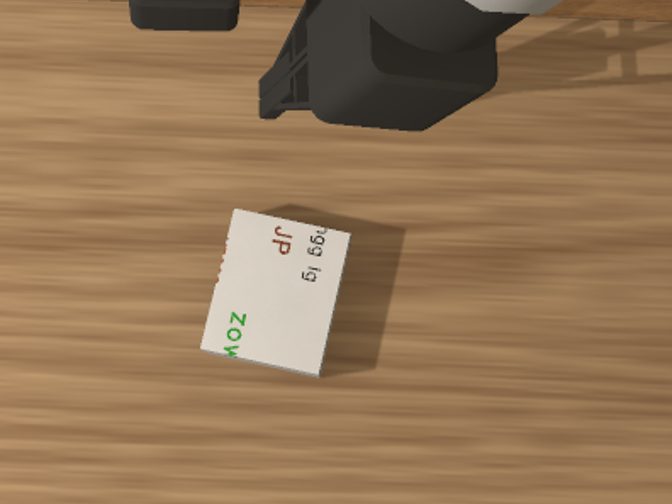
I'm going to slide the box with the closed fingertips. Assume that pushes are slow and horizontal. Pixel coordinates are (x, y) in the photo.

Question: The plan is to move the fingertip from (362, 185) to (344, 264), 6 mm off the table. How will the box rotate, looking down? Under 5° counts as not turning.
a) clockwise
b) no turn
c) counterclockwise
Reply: a
